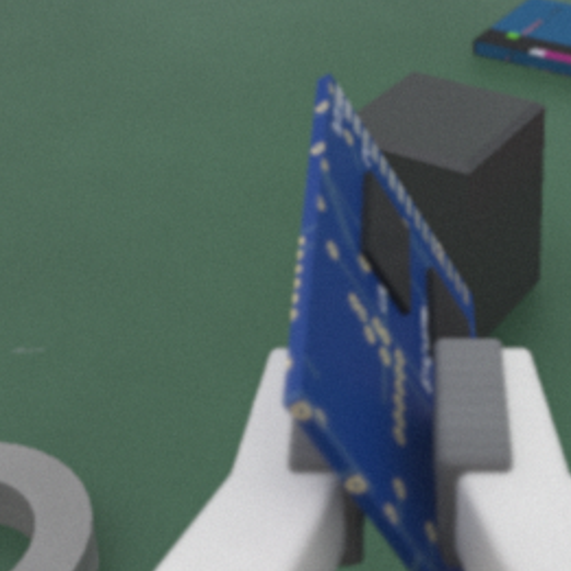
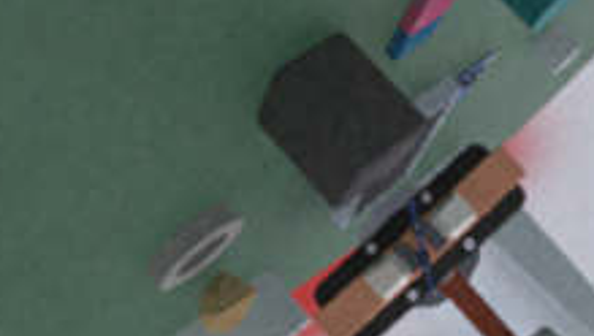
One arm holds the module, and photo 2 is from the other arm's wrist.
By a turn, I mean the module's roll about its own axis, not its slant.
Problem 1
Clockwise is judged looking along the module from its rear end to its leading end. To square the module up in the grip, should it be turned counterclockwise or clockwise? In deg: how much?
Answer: 28.5 degrees clockwise
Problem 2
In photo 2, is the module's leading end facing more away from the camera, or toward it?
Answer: Toward
